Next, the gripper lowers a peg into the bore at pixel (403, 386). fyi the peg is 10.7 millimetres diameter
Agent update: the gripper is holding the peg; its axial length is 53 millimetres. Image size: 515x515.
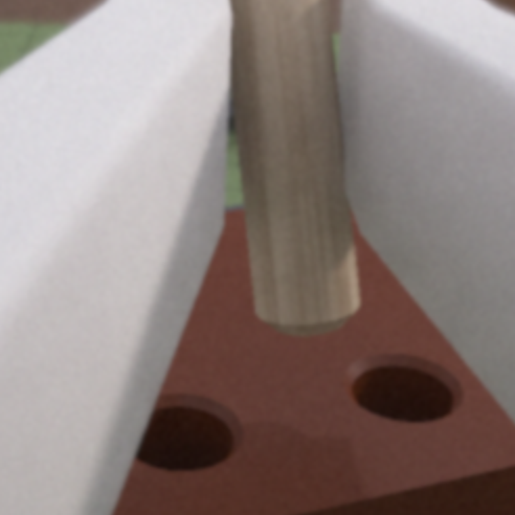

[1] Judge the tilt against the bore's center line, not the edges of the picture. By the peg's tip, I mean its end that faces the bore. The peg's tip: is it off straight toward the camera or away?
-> Toward, by 11.5°.
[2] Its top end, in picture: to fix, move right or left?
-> right
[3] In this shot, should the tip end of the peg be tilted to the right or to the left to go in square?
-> It should be tilted to the left.
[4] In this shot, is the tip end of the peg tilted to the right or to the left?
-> It's tilted to the right.
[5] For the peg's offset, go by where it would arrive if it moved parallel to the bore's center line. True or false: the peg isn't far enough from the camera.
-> True
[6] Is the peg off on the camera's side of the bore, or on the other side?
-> the camera's side
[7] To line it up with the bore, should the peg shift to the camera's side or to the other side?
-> the other side
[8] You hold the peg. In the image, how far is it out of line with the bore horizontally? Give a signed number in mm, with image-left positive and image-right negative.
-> +10.3 mm
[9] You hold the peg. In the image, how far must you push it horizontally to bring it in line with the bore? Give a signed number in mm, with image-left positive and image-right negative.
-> -10.3 mm
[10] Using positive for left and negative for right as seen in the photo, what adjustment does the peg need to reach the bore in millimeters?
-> -10.3 mm
